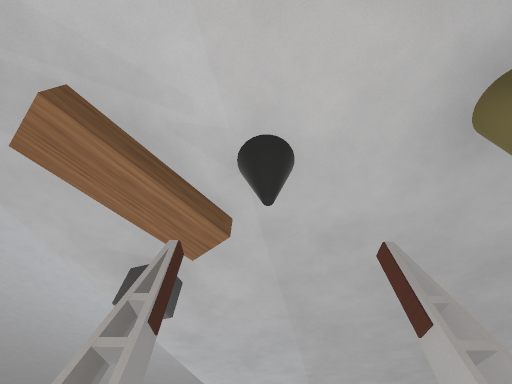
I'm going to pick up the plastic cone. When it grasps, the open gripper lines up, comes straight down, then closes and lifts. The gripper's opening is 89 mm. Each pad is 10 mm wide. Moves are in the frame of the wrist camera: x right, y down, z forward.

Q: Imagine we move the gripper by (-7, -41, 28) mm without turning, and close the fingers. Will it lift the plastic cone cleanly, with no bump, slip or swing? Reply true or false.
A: false

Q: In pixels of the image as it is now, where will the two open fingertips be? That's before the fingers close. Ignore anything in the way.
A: (185, 163) and (340, 164)

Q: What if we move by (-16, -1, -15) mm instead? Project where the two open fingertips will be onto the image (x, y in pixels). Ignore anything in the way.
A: (127, 253) and (358, 255)

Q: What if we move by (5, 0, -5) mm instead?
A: (190, 250) and (397, 251)
